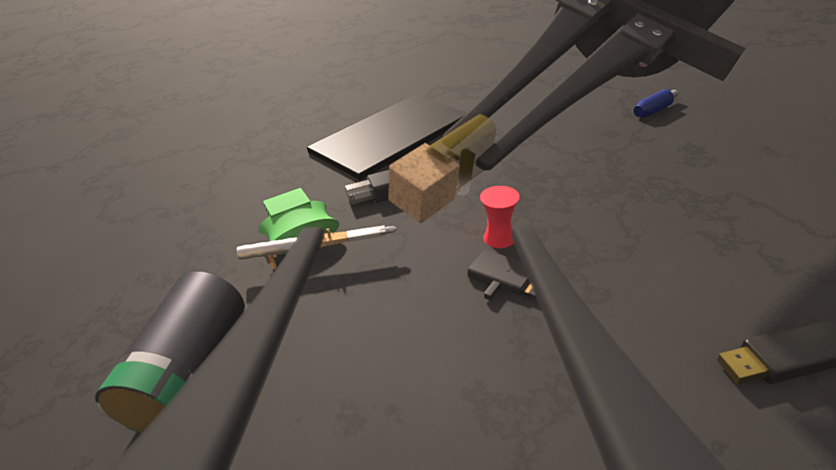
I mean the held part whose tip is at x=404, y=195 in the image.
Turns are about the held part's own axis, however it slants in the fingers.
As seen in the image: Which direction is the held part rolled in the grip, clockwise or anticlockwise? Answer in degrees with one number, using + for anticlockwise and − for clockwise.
5
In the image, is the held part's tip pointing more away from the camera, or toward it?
toward
